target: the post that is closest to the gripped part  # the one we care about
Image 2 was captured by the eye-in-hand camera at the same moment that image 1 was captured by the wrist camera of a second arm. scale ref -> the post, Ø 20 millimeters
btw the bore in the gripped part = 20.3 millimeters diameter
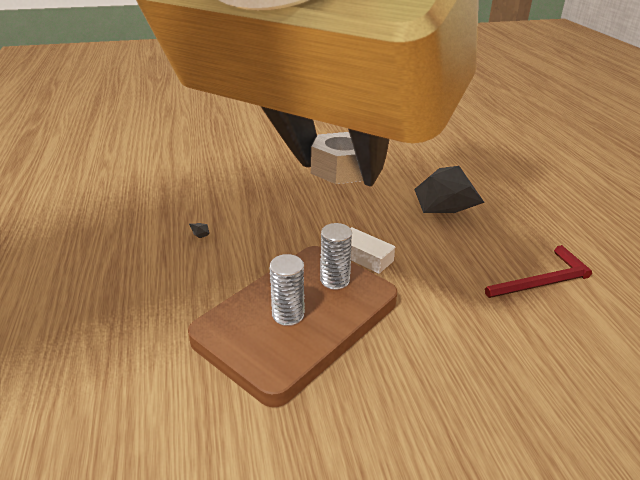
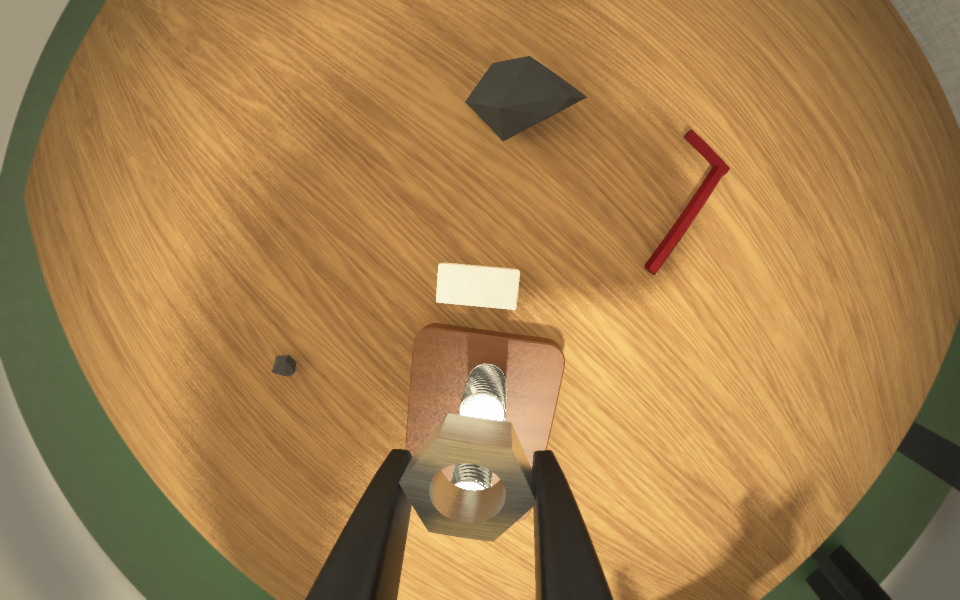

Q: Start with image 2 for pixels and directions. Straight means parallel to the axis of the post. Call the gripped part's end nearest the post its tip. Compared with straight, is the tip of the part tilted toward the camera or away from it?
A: The tip is tilted 3° away from the camera.

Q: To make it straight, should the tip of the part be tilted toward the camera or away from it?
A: The tip should be tilted 3° toward the camera.

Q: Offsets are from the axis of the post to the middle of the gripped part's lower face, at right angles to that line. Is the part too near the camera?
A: Yes

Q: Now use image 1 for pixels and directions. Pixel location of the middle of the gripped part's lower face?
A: (340, 170)

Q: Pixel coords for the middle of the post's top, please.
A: (336, 231)

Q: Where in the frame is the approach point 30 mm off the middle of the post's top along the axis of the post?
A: (337, 189)

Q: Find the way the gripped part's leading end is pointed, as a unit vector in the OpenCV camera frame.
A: [-0.04, 0.85, 0.53]

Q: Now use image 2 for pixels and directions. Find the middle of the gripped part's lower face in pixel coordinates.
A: (472, 463)

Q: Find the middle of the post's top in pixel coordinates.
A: (481, 414)

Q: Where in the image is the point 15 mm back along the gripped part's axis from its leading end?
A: (467, 490)

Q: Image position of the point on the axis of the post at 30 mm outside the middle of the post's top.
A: (475, 452)

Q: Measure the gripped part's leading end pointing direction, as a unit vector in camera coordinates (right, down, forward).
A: [0.08, -0.07, 0.99]

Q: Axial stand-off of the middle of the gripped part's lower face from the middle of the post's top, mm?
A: 41 mm

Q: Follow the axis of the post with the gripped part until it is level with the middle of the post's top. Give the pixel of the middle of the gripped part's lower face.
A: (481, 408)

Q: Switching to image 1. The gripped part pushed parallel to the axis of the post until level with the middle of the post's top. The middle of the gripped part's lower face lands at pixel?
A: (338, 229)
